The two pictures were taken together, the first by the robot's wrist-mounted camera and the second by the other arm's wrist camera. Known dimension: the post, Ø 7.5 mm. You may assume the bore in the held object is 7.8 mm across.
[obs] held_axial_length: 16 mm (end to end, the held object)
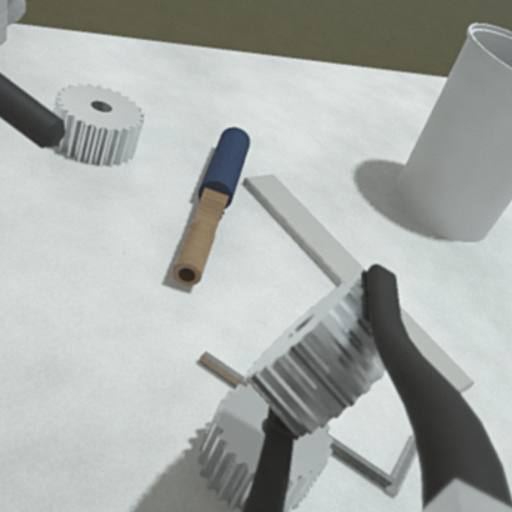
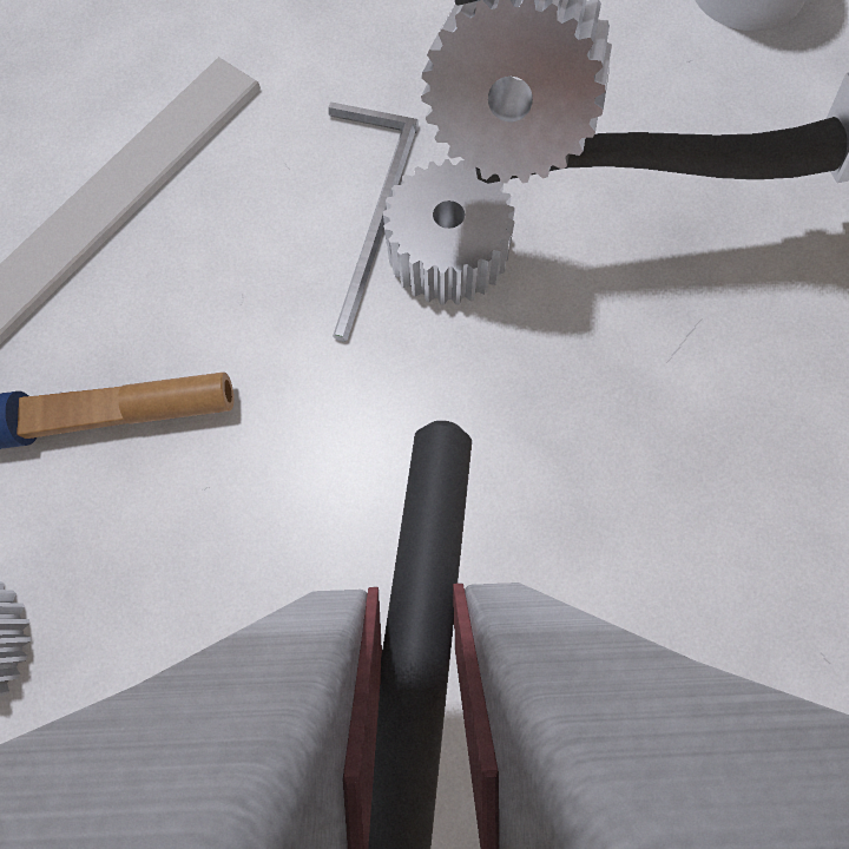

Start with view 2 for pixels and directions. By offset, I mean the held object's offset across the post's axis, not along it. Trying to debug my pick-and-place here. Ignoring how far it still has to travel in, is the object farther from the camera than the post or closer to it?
Closer
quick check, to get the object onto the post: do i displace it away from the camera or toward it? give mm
away from the camera, 2.4 mm
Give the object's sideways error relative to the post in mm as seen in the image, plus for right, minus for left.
+4.2 mm
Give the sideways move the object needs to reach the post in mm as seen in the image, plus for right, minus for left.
-4.2 mm
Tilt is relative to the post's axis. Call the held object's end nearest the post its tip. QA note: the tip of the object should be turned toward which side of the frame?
Right
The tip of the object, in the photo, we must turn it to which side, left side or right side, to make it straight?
right
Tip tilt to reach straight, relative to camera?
9° away from the camera.
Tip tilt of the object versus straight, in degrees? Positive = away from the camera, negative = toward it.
-9°
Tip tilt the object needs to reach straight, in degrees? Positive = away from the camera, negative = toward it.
+9°
